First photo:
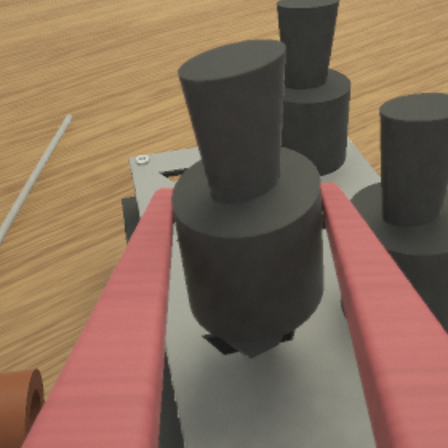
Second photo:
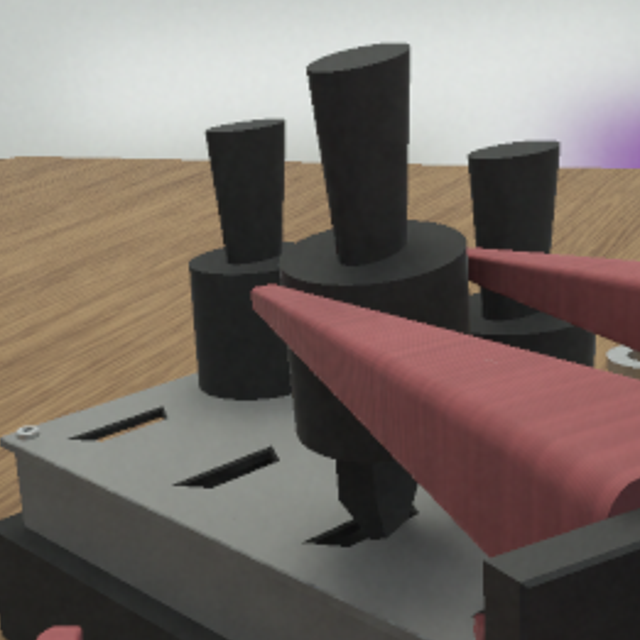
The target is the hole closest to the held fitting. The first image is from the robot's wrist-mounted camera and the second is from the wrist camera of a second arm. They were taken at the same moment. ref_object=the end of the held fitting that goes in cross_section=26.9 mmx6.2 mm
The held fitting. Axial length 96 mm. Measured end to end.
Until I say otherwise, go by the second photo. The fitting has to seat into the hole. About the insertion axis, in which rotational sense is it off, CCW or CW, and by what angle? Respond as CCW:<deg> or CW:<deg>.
CCW:12
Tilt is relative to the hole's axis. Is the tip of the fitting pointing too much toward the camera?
No
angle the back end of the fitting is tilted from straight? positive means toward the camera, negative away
+5°
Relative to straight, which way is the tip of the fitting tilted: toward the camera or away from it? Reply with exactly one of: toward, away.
away
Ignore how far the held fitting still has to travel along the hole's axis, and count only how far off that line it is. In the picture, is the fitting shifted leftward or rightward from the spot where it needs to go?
It's shifted rightward.
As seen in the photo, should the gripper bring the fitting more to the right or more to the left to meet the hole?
It should bring it more to the left.
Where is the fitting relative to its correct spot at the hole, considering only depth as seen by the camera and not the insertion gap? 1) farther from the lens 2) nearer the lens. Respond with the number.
2
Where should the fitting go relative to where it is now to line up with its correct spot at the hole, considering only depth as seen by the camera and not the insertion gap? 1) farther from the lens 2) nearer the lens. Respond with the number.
1
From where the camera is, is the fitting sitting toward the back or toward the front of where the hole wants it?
front
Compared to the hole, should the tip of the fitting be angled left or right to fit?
Left.
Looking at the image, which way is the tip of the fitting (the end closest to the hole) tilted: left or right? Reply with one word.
right
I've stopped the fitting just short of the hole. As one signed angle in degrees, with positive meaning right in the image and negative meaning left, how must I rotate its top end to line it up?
2°
